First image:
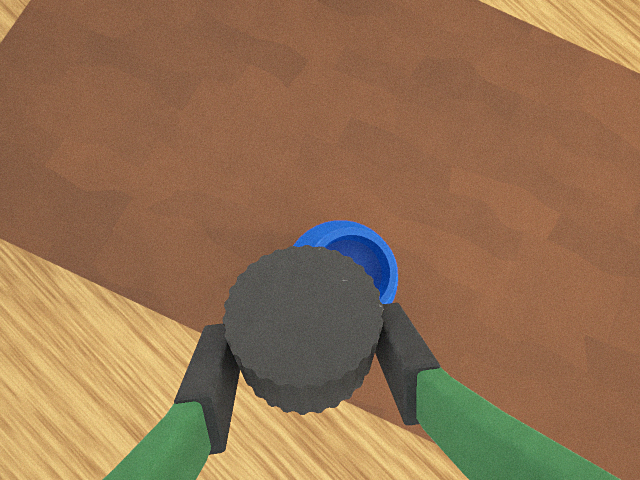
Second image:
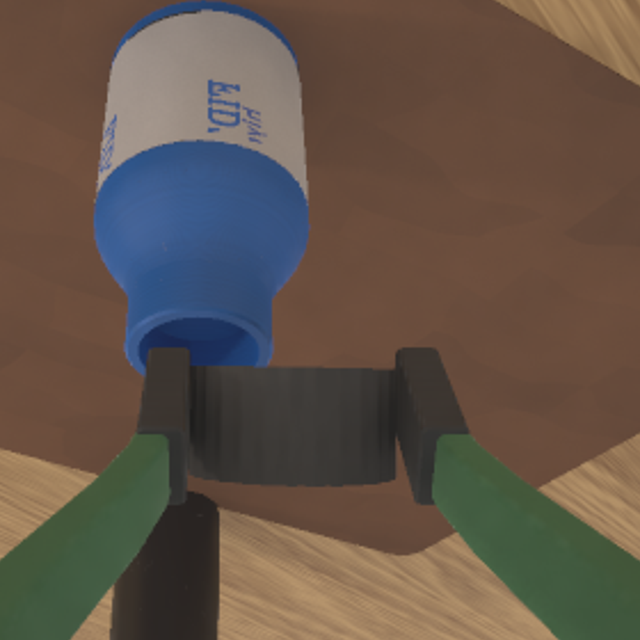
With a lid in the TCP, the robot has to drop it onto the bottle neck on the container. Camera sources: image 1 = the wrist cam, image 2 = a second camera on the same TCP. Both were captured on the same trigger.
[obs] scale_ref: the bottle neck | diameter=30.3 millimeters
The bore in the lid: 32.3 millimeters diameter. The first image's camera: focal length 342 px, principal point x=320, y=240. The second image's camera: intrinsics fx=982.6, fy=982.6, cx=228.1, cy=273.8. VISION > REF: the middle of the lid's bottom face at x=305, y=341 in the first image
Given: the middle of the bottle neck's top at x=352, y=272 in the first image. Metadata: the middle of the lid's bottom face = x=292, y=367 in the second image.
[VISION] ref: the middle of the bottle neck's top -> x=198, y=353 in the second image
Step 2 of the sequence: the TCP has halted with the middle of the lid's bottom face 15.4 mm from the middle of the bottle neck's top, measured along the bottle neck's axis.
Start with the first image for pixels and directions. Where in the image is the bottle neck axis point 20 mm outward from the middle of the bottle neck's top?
x=363, y=268
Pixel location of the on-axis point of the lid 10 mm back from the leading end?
x=304, y=323
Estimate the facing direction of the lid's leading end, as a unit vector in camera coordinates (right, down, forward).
[0.00, 0.66, 0.75]
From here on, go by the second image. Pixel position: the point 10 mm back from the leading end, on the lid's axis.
x=292, y=424
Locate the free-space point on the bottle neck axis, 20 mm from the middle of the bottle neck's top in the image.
x=196, y=439
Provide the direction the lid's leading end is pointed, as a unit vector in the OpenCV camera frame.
[0.02, -0.99, 0.10]
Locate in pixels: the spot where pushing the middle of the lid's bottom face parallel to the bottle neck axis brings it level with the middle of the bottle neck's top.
x=289, y=300
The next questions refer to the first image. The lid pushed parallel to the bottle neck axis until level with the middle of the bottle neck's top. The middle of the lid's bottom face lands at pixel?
x=305, y=334
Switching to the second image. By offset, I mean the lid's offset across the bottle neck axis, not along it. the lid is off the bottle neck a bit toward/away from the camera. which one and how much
toward, 18 mm
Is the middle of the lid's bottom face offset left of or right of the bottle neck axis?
Right
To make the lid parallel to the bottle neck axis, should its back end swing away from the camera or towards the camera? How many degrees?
33° towards
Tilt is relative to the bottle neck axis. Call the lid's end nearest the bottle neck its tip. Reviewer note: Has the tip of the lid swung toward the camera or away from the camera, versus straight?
The tip has swung 33° toward the camera.
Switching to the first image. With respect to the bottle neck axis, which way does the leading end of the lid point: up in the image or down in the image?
Down
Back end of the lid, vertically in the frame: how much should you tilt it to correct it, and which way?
33°, down
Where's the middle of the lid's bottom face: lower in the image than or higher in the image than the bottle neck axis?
Lower
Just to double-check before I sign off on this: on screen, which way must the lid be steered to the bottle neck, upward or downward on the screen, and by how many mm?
Upward, 20 mm
